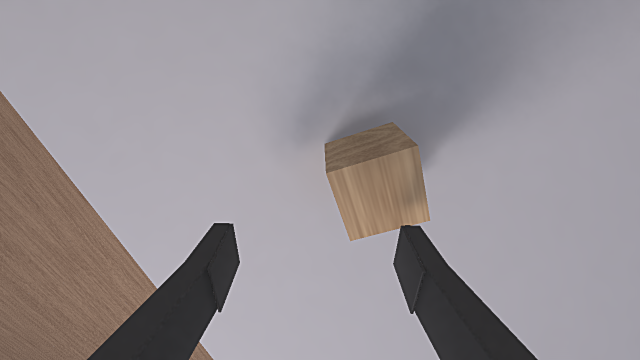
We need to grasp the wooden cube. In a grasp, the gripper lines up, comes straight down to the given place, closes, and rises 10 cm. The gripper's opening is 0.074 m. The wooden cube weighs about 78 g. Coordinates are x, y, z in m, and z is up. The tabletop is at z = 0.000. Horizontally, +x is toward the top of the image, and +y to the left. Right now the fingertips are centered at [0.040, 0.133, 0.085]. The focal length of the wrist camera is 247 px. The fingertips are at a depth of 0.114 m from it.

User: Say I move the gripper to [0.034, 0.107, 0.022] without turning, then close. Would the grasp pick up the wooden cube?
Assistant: No.
